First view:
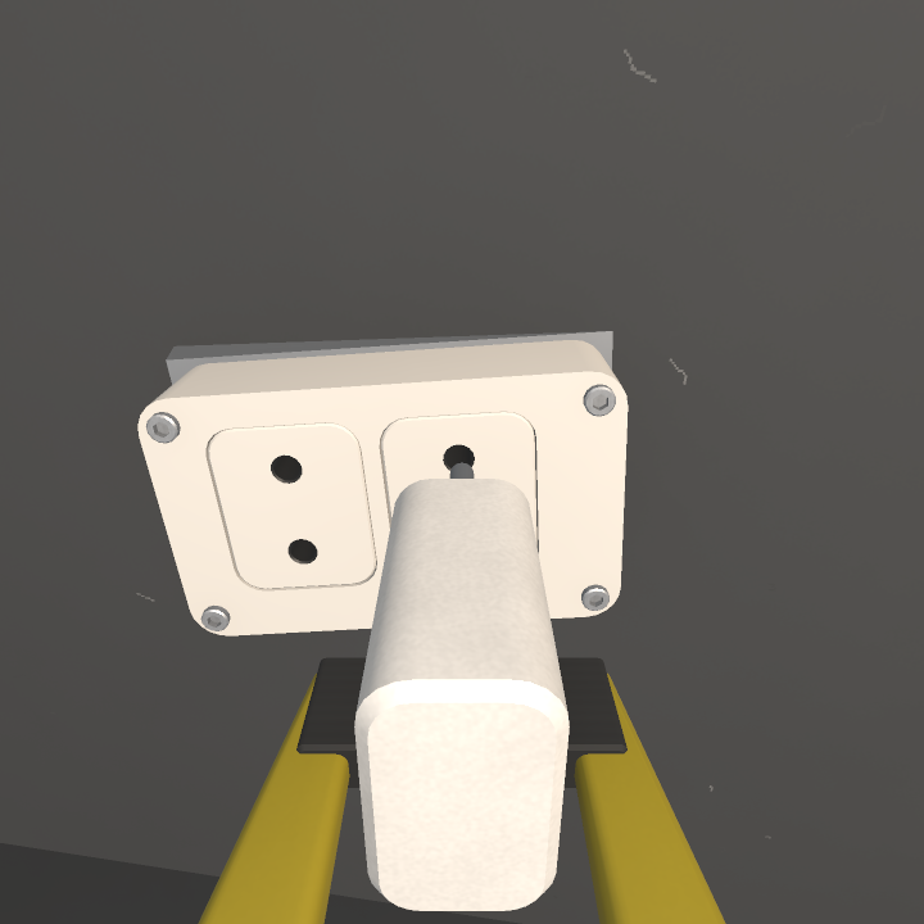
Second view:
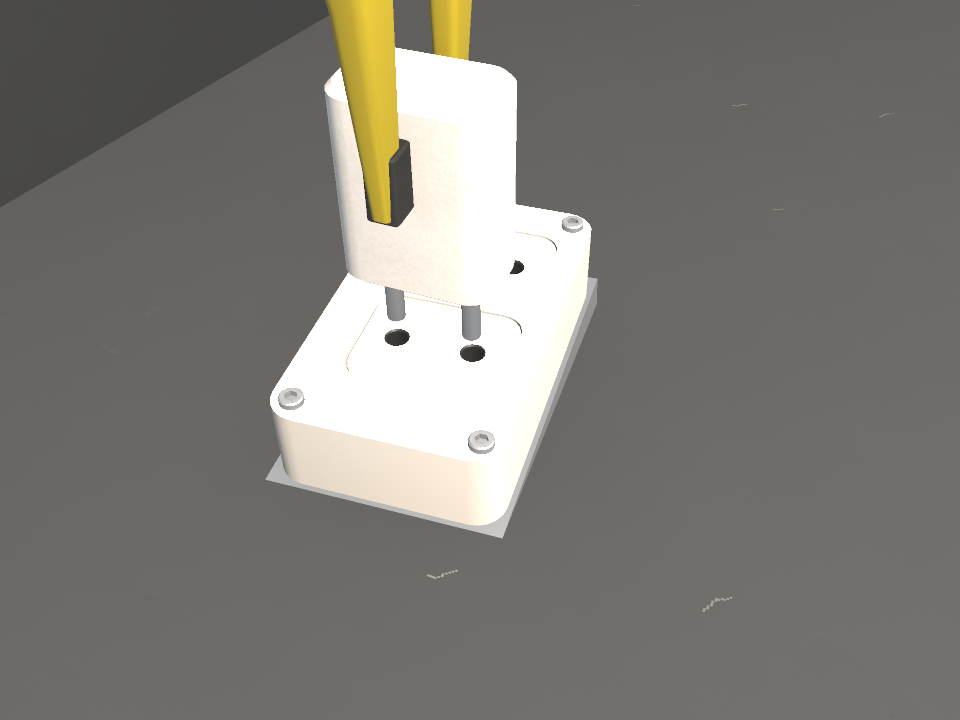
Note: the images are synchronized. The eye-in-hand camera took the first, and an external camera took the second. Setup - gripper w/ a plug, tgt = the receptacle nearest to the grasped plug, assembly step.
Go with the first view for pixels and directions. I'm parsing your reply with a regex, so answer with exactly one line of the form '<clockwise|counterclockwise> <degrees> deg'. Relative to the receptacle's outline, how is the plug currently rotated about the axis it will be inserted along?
clockwise 3.8 deg
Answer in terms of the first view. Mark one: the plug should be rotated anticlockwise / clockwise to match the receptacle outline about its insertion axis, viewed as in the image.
anticlockwise
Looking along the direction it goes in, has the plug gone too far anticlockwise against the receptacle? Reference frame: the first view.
No
